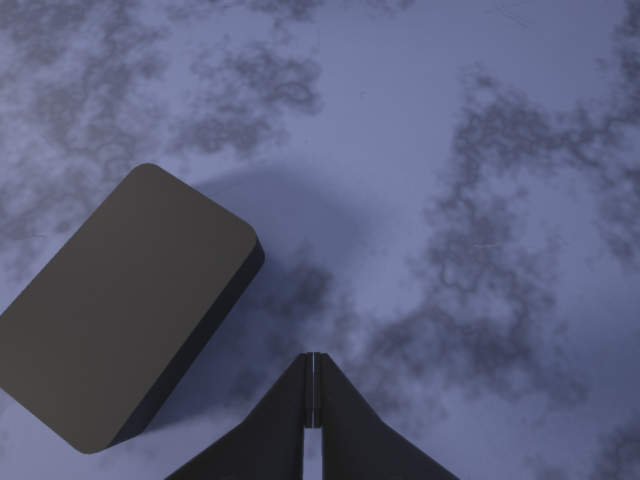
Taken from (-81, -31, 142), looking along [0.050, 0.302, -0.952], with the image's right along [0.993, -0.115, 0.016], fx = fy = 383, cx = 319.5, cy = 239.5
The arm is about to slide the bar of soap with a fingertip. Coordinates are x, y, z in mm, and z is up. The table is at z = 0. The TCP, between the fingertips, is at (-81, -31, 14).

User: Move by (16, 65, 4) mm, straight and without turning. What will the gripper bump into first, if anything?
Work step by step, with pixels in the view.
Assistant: Path of the gripper's tip: (313, 361) to (338, 168)
Height above the table: 14 mm to 19 mm
Nothing is in the way.
Answer: Nothing

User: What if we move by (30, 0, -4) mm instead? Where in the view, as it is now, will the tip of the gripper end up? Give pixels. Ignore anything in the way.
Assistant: (402, 350)

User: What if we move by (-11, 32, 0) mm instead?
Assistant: (269, 267)

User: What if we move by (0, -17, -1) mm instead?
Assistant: (319, 419)
